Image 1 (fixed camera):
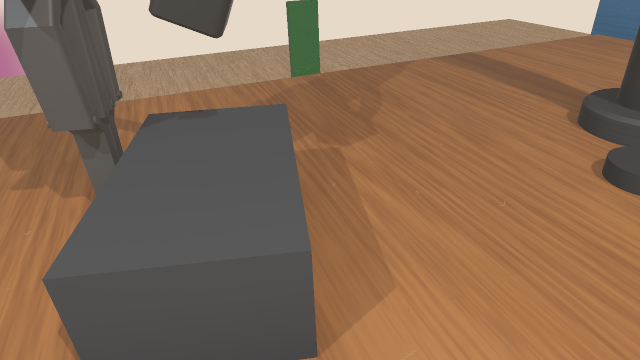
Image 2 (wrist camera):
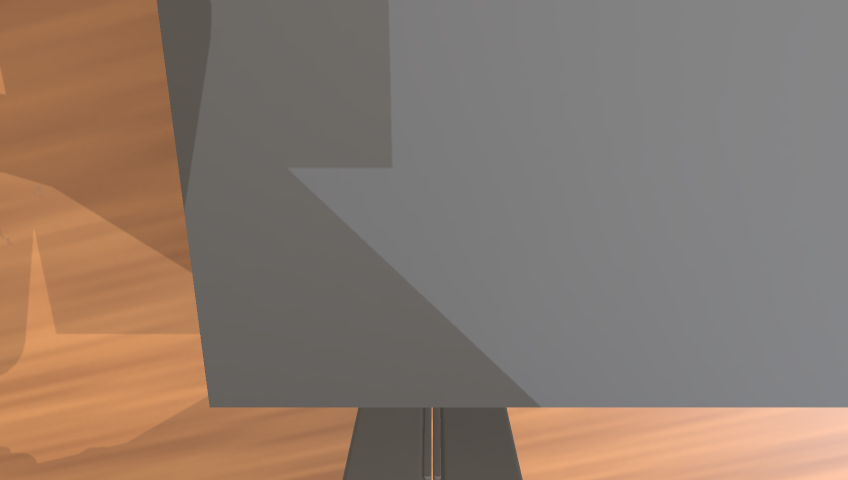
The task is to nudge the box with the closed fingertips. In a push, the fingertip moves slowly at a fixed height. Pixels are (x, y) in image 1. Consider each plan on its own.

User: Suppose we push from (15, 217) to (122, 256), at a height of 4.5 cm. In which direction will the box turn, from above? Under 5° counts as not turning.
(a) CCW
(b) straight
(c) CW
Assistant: a

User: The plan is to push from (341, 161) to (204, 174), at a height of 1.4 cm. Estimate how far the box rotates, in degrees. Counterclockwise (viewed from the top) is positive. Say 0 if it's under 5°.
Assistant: 35

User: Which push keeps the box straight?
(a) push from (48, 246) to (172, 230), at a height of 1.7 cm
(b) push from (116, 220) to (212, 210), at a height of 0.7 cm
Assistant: (a)

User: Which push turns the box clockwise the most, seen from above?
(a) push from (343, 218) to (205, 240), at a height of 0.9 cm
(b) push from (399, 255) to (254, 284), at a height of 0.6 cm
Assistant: (b)

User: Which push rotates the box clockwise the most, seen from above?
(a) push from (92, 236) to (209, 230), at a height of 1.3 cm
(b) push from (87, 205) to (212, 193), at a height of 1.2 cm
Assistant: (b)
